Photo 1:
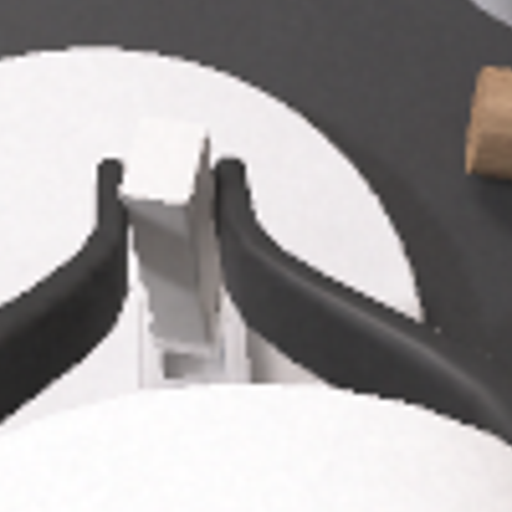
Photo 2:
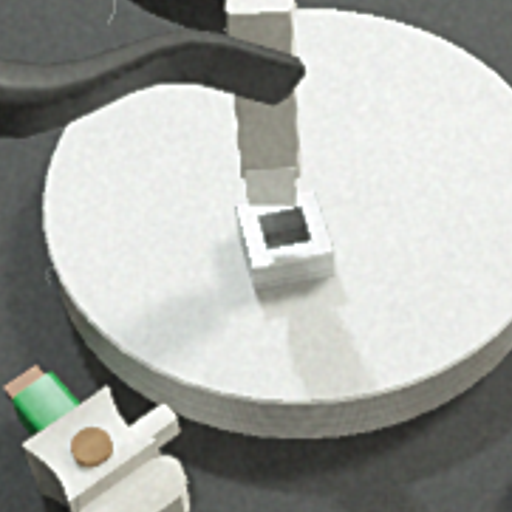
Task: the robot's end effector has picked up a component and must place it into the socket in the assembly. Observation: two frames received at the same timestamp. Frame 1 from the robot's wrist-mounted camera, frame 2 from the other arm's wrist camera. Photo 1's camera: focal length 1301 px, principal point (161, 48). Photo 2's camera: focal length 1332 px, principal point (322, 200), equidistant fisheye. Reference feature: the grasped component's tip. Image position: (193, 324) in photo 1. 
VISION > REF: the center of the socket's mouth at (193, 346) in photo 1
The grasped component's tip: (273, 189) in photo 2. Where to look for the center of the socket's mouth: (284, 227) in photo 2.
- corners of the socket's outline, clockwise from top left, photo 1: (160, 318), (223, 315), (227, 375), (162, 378)
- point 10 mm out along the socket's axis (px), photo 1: (193, 318)
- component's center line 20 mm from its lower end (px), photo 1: (182, 261)
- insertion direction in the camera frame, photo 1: [0.02, 0.59, 0.81]
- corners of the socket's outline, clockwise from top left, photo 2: (255, 214), (302, 205), (313, 241), (266, 251)
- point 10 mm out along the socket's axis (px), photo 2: (282, 195)
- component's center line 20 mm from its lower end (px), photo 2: (267, 112)
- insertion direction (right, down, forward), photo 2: [0.01, 0.65, 0.76]
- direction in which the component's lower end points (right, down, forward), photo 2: [0.03, 0.70, 0.71]
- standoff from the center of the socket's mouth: 12.2 mm
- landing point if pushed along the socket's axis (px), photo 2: (275, 229)
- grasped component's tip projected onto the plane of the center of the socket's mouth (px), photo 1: (193, 358)
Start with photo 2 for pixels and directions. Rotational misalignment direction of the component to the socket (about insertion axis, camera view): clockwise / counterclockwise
clockwise
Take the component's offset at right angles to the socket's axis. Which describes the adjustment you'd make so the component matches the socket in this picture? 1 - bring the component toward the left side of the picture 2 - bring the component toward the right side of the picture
2
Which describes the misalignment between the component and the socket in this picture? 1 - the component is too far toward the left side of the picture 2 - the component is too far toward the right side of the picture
1
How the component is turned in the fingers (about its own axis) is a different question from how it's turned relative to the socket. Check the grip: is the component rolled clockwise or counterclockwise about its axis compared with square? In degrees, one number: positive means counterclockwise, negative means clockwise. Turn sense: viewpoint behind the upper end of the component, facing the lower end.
-15
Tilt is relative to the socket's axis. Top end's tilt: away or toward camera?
away
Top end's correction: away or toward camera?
toward
